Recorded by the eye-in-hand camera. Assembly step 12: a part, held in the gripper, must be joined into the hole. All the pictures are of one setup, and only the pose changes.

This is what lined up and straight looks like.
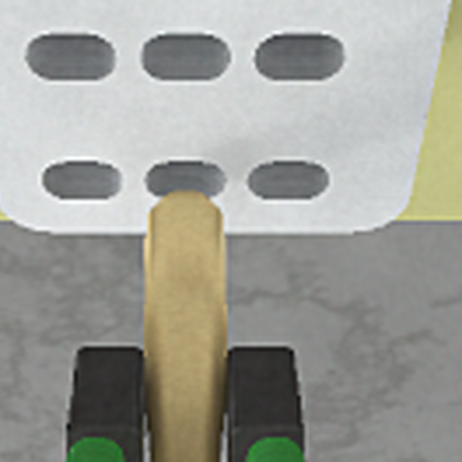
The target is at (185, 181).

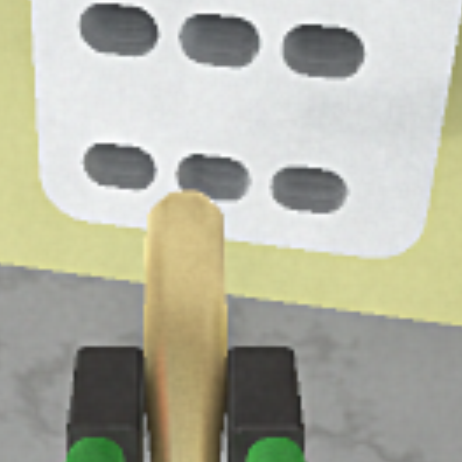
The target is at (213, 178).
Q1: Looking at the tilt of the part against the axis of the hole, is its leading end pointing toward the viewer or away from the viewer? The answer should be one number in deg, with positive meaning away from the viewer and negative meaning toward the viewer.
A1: -12
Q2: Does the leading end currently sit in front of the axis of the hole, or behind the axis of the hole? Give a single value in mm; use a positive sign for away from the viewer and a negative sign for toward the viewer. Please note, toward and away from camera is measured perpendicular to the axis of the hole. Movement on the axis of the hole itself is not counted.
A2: -4.4
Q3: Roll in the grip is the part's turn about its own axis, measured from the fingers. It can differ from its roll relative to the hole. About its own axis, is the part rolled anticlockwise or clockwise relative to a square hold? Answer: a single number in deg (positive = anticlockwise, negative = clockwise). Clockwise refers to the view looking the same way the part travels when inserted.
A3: 0
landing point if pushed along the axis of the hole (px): (205, 151)
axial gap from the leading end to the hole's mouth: 17.5 mm

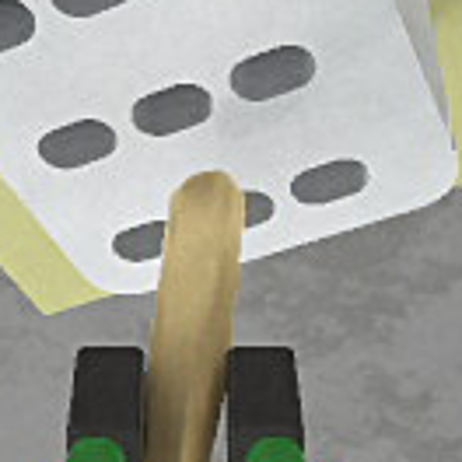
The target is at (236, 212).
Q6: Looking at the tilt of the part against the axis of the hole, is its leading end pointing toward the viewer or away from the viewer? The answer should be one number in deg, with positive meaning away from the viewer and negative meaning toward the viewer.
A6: -9
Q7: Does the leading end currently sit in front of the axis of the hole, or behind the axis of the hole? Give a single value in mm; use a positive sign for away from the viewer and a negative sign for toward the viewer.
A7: -14.5
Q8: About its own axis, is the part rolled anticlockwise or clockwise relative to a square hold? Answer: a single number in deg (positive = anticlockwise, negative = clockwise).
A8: 24
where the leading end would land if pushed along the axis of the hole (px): (209, 151)
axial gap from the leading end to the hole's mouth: 6.7 mm

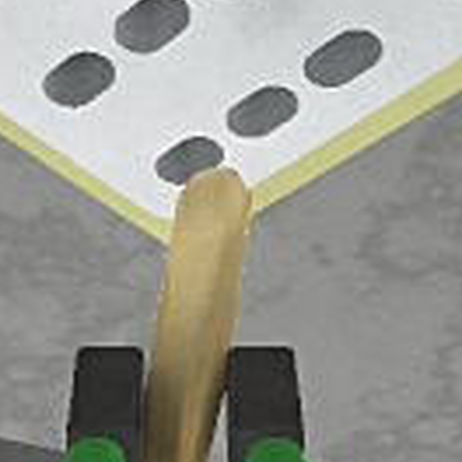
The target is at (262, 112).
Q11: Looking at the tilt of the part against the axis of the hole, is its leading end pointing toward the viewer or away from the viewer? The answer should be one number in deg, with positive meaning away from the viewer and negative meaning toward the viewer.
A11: -8
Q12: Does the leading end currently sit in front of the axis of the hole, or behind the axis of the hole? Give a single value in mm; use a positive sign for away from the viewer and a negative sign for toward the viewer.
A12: -1.4
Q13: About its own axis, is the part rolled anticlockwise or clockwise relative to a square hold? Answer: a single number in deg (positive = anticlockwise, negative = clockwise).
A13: 31
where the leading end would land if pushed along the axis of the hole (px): (219, 106)
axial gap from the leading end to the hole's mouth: 15.6 mm

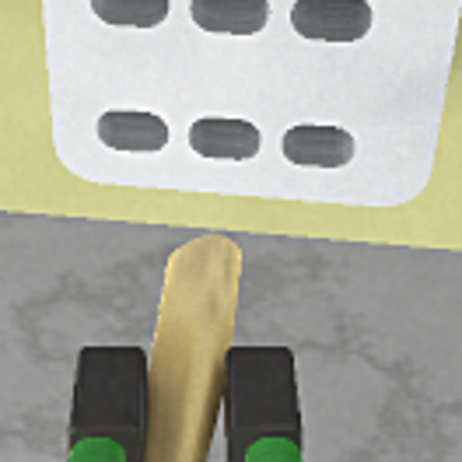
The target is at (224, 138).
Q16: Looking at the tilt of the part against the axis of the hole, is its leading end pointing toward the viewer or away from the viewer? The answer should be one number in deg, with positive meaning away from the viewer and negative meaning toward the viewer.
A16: 7
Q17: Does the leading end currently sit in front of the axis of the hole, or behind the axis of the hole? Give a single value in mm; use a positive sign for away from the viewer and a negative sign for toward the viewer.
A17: 4.1
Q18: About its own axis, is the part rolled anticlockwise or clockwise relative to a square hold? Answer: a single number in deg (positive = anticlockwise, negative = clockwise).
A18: 26
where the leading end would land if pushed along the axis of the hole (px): (222, 157)
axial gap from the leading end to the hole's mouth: 26.5 mm

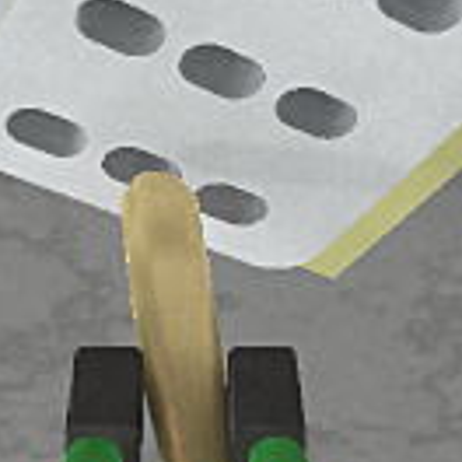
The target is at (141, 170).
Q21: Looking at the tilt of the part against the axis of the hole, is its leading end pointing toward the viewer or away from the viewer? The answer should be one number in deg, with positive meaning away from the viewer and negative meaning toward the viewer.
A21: -4
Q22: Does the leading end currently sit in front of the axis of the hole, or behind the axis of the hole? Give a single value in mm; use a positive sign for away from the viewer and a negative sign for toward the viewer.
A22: -4.0
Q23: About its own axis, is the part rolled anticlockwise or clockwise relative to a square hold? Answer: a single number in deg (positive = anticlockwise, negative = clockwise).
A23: -15
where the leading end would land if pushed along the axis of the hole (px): (157, 154)
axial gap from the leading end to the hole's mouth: 5.6 mm

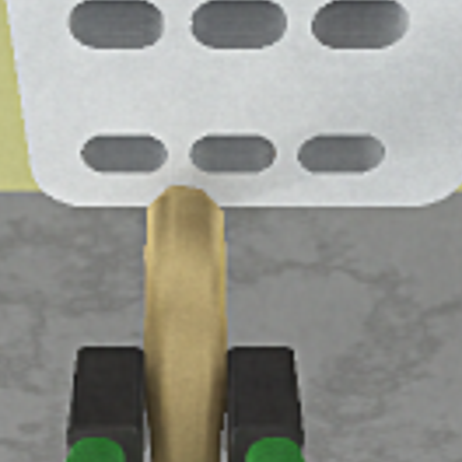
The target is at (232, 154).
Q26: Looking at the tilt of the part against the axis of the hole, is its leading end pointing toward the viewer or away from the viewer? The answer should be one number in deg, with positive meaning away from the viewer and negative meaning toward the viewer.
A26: 0
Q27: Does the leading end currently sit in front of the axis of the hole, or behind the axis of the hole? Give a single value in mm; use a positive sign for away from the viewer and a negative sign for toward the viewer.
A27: 8.6
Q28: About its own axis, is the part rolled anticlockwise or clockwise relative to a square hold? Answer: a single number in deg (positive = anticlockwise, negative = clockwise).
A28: -14
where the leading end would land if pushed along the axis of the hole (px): (185, 193)
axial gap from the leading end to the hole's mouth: 0.7 mm

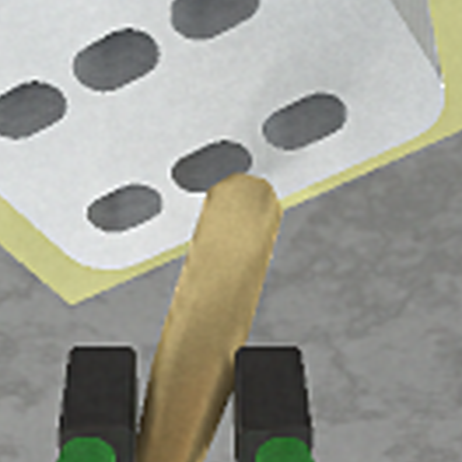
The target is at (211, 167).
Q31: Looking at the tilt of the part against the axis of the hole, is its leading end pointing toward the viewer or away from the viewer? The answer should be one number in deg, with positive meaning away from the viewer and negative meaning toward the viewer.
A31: -9
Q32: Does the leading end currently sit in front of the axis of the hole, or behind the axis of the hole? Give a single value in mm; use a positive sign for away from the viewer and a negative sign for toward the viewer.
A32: 1.4
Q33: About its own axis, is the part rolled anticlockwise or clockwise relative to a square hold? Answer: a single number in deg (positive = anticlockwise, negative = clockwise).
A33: -4
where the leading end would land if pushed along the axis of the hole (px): (249, 172)
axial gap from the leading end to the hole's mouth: 2.6 mm
